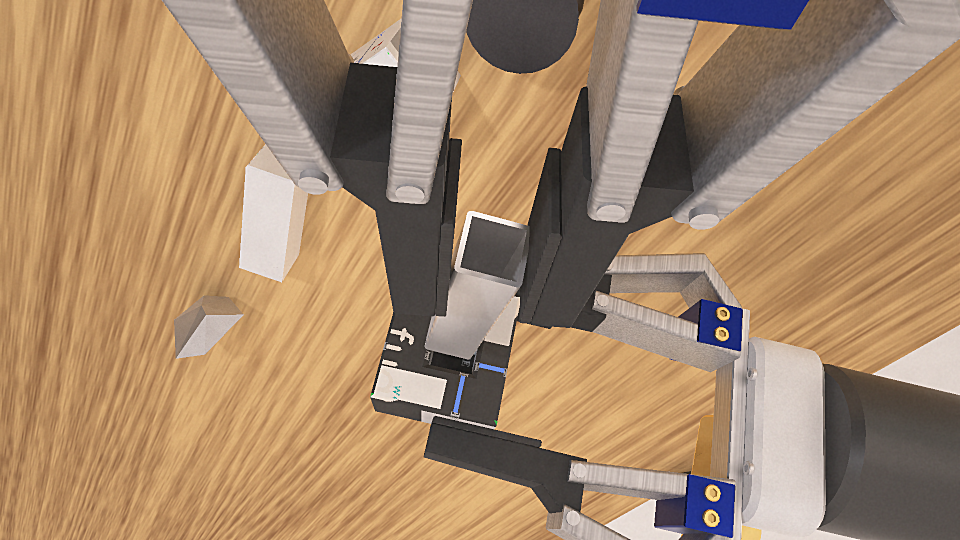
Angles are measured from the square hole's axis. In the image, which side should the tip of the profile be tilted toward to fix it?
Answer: Right
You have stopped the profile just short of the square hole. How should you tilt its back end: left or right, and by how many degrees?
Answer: Left, 5°
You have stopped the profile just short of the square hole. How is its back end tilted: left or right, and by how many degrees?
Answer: Right, 5°
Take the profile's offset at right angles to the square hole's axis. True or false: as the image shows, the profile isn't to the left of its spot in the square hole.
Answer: False
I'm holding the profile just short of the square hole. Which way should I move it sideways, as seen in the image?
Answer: Right.
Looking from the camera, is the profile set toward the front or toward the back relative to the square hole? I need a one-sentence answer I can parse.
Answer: It is set toward the front.
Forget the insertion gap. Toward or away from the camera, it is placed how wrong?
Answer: Too much toward the camera
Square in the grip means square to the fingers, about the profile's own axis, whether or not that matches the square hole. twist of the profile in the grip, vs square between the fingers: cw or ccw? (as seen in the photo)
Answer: cw
